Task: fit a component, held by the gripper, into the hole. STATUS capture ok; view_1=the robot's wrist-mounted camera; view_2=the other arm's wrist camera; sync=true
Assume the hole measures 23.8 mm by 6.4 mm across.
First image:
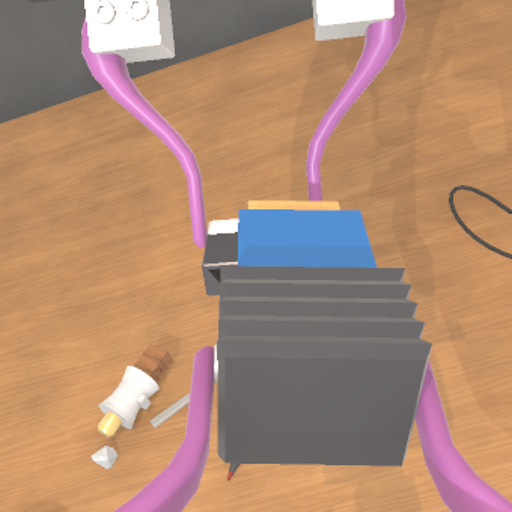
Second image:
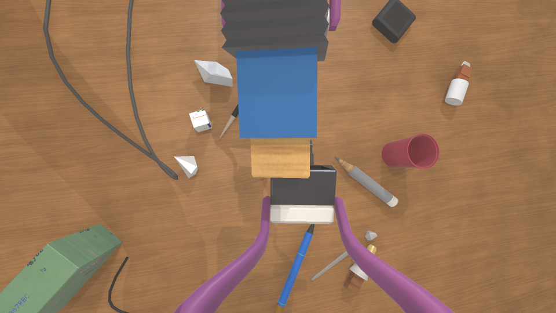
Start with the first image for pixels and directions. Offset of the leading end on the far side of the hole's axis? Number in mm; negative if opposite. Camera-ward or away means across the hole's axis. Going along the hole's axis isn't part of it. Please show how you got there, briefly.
The first image: leading end at [292, 208], hole at [259, 277]
The second image: leading end at [281, 176], hole at [302, 167]
Let g be the gap along the axis, d the offset away from the first image's camera, and s the offset to the right in the first image
s ≈ 7.9 mm
In the first image it looks -15.4 mm out along the axis: 0.54 g + 0.84 d - 0.04 s = -15.4
In the second image it looks -3.4 mm out along the axis: 0.97 g + 0.25 d - 0.01 s = -3.4
Solving: g = 1.4 mm, d = -18.9 mm
Final answer: -18.9

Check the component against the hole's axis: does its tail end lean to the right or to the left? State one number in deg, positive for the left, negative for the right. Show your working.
Leading end at [292, 208]
50 mm back along its center line: [312, 366]
If it were straight, that would be at [302, 353]
The difference has a component of 10.5 px to the right
At about 6.43 px/mm, that's 10.5 / 6.43 = 1.6 mm
Its tail end leans asin(1.6 / 50) = 2° that way, so its leading end points to the left
Final answer: -2

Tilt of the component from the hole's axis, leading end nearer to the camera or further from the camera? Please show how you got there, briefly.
If it were straight, the component would be seen about 27° from end-on
It's seen about 30° from end-on
Its tail end leans 30 - 27 = 3° further from the camera, so its leading end points nearer to the camera
Final answer: Nearer

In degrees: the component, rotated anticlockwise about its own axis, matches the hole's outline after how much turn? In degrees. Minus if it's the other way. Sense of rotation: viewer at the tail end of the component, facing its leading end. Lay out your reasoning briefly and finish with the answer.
Across its leading end, its midline runs from [252, 207] to [332, 208]
Matched to the hole, that would run from [252, 212] to [333, 203]
So it's rolled about 7° clockwise
Final answer: 7
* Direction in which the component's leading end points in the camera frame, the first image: [0.02, -0.56, 0.83]
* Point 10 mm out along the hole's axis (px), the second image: [303, 143]
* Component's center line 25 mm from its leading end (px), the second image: [279, 102]
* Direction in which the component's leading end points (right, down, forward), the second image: [0.02, 0.99, 0.16]
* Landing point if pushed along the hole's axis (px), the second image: [281, 180]
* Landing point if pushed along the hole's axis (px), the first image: [292, 205]

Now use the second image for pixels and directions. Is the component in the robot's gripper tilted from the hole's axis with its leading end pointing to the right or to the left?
Right

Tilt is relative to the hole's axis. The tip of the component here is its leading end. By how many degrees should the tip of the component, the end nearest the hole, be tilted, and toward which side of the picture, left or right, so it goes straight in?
2° to the left
